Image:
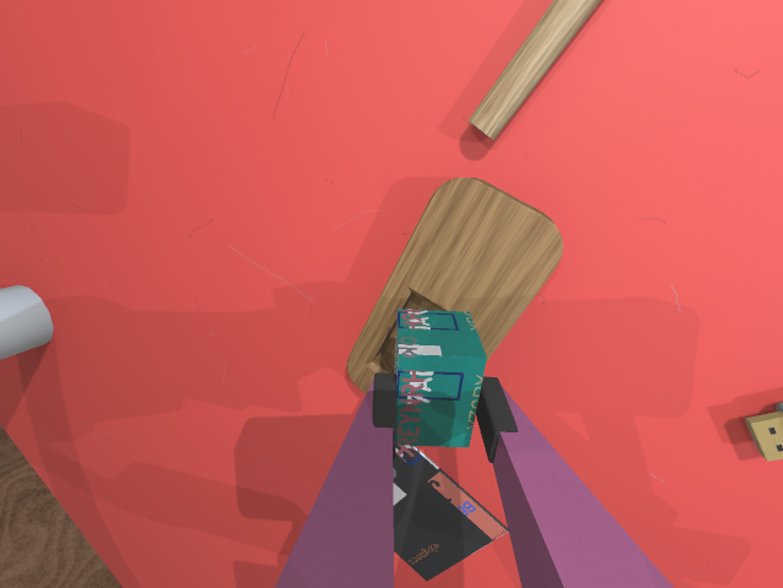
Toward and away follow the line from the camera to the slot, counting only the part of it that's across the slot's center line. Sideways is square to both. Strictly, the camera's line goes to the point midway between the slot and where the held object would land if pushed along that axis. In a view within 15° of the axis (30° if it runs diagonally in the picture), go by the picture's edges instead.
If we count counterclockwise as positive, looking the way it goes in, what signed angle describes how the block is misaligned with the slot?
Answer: 23°
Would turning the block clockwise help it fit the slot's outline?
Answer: Yes.
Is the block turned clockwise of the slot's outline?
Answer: No.
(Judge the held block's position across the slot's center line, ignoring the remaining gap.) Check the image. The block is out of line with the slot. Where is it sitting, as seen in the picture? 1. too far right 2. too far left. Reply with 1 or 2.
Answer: 1
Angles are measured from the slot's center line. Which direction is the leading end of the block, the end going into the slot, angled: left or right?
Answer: left
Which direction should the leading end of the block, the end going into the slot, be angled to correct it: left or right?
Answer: right
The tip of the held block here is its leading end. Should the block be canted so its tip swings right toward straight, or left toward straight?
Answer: Right
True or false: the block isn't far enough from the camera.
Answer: True
